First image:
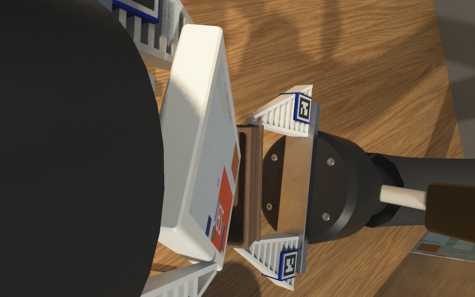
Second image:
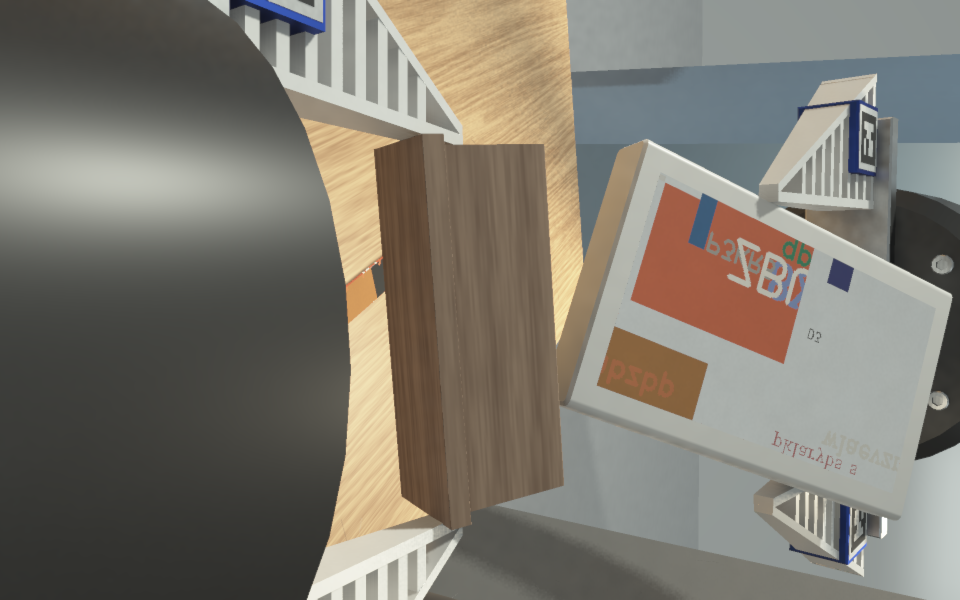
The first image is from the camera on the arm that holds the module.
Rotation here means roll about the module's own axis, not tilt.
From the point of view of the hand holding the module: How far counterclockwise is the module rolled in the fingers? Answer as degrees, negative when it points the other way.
-5
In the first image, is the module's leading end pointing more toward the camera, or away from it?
away
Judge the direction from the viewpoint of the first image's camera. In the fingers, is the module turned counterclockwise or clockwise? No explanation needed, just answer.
clockwise
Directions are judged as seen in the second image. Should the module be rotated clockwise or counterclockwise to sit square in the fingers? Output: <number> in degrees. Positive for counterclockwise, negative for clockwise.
-5
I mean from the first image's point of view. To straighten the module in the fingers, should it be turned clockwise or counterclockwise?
counterclockwise
